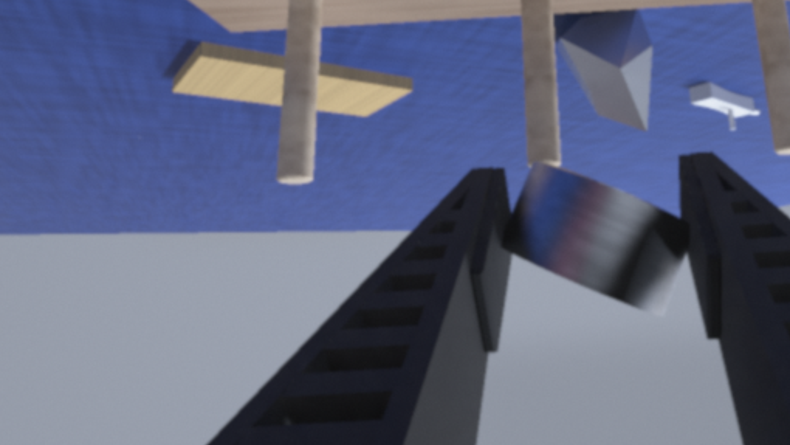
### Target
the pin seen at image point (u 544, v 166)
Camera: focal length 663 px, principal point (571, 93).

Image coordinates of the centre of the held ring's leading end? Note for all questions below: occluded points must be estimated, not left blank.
(612, 195)

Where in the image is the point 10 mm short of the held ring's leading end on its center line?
(590, 250)

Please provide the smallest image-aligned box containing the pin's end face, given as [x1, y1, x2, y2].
[529, 163, 558, 168]

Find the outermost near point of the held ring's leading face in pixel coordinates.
(614, 187)

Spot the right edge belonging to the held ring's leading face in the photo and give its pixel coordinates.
(693, 229)

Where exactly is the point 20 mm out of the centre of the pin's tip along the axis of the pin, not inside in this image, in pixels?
(548, 259)

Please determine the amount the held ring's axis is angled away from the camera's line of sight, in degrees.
85

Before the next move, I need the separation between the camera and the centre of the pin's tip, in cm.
14.7 cm

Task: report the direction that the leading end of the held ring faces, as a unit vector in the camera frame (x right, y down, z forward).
[0.38, -0.90, 0.20]

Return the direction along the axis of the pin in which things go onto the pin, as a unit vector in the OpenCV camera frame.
[-0.06, -0.96, 0.29]

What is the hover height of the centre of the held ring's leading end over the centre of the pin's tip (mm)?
11.6

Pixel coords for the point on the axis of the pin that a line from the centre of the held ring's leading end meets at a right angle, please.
(546, 219)

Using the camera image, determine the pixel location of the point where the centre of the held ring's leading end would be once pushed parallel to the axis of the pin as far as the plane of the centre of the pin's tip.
(607, 129)

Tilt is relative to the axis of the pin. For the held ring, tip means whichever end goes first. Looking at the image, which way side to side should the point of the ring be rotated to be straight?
Left

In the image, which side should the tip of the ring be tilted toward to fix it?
Left

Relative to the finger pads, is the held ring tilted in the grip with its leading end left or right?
right

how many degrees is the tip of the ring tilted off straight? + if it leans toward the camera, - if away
+4°

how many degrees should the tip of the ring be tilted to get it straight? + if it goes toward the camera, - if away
-4°

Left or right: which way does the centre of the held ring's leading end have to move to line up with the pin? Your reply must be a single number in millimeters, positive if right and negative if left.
-12.8

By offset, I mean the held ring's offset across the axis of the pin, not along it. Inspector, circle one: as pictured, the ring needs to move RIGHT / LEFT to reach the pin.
Left

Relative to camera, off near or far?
Near
